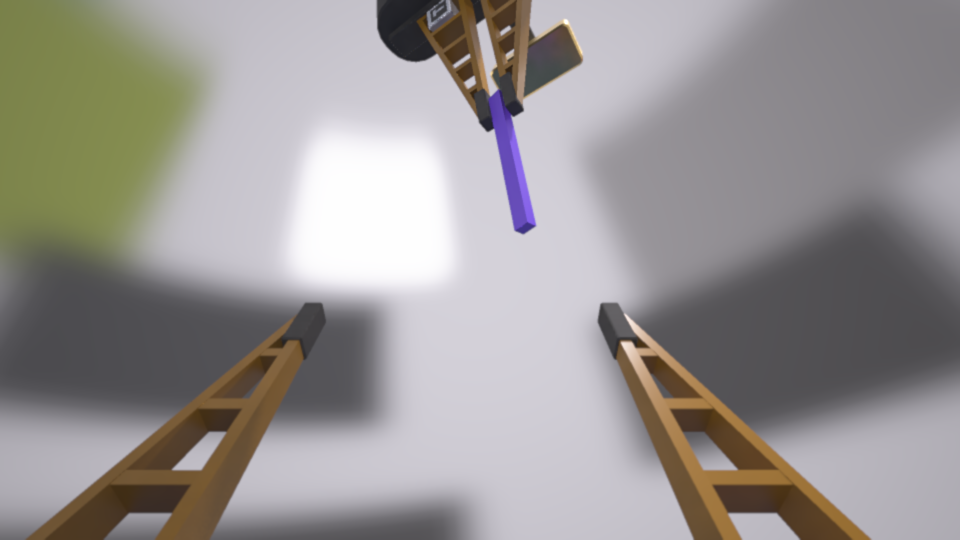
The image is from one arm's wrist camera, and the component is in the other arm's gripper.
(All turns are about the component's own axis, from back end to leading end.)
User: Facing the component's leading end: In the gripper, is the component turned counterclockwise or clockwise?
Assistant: Counterclockwise

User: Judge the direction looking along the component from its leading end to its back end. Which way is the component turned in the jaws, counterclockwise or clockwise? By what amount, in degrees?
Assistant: Counterclockwise, 16.0°
